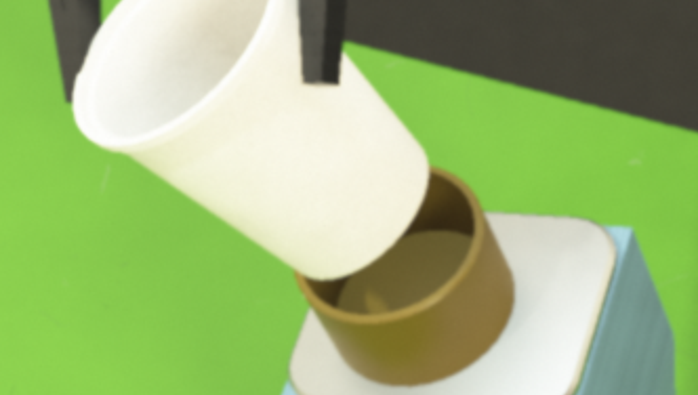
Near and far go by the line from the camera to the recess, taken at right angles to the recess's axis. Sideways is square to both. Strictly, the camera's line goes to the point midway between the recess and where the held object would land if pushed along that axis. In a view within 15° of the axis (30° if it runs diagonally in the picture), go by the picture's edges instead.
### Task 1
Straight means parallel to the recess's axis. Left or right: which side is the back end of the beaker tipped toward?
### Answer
Left
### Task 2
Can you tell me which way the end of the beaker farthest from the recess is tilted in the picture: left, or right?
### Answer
Left
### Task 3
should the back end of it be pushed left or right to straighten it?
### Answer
right
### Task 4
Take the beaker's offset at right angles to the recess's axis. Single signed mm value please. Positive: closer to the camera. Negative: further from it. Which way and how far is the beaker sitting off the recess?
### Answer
2
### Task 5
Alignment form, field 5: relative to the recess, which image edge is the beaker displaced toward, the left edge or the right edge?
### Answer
Left edge
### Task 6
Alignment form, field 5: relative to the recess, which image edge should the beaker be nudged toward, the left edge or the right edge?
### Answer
Right edge
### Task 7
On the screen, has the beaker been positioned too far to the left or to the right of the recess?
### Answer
It has been positioned too far to the left.
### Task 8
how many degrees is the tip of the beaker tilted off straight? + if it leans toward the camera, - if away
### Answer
+11°
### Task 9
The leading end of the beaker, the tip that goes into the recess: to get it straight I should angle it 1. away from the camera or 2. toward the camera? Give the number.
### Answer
1
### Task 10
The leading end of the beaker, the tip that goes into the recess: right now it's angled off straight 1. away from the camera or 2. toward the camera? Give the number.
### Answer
2
